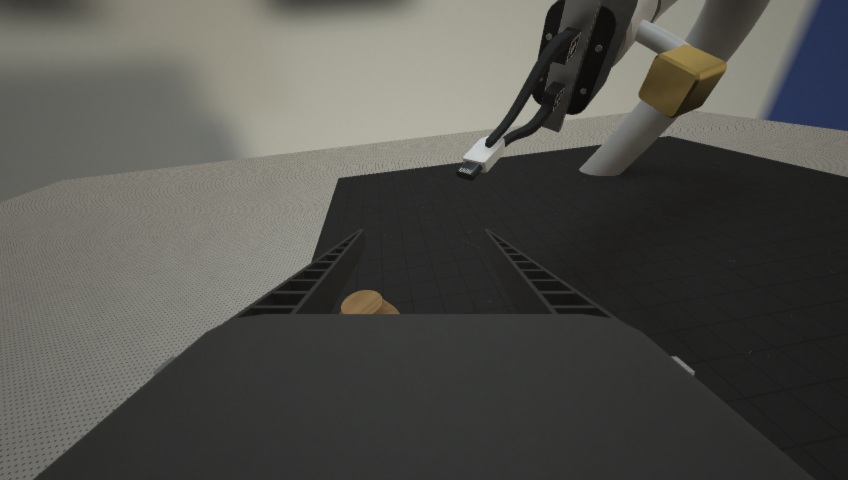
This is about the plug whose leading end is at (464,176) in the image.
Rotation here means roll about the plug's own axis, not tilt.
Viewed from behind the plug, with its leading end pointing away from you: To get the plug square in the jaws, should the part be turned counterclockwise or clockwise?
counterclockwise
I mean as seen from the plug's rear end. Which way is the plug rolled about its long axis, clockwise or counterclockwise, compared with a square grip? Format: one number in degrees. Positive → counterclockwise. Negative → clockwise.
-15
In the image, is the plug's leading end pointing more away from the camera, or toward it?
toward
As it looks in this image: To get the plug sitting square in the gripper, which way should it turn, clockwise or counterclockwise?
clockwise
